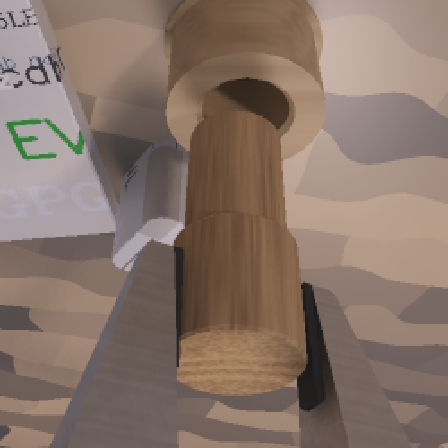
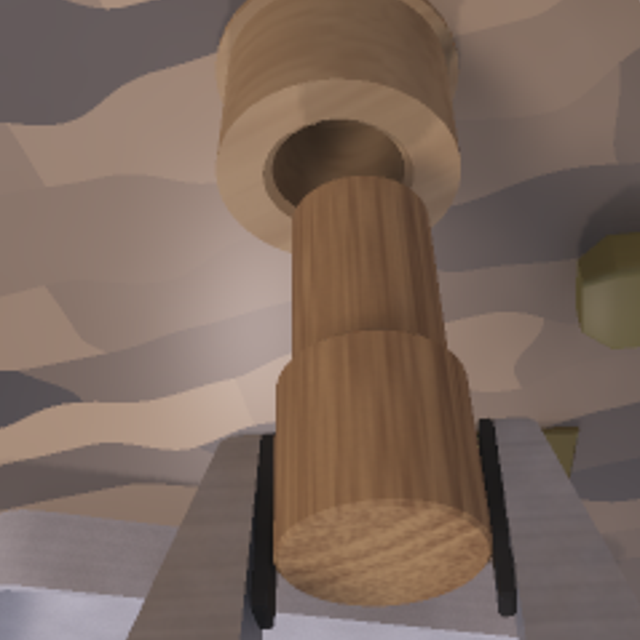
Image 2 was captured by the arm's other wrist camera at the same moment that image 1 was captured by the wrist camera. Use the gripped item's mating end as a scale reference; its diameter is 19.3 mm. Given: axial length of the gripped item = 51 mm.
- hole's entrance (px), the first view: (245, 114)
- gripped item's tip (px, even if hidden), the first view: (235, 137)
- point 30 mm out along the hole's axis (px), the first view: (250, 222)
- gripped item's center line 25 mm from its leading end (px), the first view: (235, 231)
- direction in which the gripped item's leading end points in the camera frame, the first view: [0.02, -0.67, 0.74]
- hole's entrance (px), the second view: (338, 177)
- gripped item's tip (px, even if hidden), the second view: (359, 216)
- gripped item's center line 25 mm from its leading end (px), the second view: (369, 358)
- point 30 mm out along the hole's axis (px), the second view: (340, 337)
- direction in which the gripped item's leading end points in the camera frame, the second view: [-0.04, -0.68, 0.73]
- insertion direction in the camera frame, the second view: [-0.01, -0.69, 0.73]
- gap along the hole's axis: 8.5 mm
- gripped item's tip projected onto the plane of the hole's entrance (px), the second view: (358, 176)
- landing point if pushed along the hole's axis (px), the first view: (234, 110)

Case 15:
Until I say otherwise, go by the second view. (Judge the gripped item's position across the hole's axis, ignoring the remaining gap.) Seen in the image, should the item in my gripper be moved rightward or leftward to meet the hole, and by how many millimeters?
Leftward, 2.9 mm

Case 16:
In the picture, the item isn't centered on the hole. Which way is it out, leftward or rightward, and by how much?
Rightward, 2.9 mm

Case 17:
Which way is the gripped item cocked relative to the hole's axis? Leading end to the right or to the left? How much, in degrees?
1 deg left

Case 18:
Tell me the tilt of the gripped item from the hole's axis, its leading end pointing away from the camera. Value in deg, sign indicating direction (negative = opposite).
0
